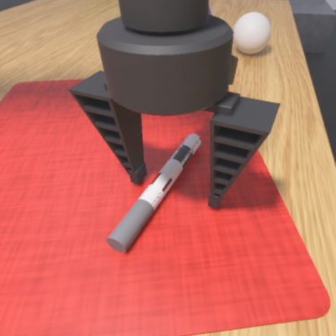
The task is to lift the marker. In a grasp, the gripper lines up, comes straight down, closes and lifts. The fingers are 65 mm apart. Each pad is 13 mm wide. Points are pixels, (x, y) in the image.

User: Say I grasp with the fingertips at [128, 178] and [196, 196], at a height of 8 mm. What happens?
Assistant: It's held firmly, and lifts cleanly.
